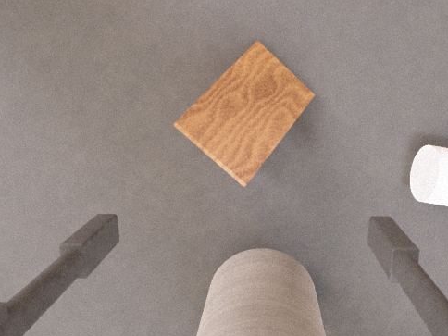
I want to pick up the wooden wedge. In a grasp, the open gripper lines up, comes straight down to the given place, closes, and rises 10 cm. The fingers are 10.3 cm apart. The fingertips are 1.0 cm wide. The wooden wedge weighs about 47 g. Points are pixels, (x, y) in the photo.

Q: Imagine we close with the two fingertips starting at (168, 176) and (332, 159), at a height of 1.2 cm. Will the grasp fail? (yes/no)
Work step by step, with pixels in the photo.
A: Way in: clear.
The fingers overlap it by 3.6 cm from their tips.
They meet a corner or a slope.
That's too steep for friction to hold.
Answer: yes
